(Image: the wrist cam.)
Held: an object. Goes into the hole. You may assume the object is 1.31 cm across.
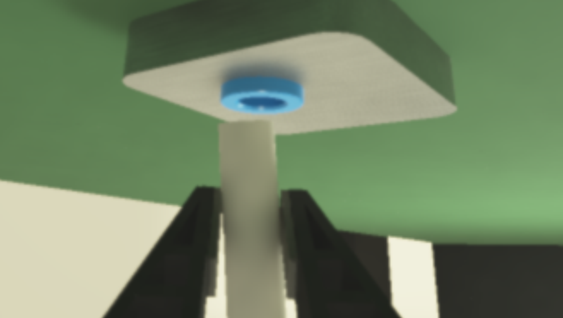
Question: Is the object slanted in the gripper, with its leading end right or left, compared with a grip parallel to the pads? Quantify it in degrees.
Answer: 5 degrees left

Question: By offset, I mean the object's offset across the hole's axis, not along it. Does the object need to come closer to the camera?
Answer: No.

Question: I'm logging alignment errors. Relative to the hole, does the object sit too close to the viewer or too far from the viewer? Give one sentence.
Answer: It sits too close to the viewer.

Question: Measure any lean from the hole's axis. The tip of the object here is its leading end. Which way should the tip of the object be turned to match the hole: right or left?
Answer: Right

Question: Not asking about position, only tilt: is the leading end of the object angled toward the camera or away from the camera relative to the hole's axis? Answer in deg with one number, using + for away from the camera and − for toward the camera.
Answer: -8

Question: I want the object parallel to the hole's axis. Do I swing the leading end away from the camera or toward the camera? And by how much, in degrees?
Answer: 8 degrees away

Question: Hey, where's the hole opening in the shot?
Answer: [261, 103]

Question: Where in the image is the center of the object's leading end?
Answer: [245, 123]

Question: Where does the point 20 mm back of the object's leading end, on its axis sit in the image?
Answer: [250, 211]

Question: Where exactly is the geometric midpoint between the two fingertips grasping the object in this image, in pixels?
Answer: [250, 205]

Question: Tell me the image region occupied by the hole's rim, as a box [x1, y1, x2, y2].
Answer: [237, 97, 285, 109]

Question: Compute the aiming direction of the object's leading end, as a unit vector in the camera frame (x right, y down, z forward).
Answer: [-0.05, -0.96, 0.26]

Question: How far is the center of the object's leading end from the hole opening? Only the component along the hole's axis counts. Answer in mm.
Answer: 12 mm

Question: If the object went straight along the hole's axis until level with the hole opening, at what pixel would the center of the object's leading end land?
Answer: [247, 76]

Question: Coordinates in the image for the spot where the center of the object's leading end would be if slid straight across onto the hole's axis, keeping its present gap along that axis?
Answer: [260, 144]

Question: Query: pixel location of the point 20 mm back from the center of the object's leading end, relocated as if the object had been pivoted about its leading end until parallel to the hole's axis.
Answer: [243, 211]

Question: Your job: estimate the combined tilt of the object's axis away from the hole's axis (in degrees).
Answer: 9
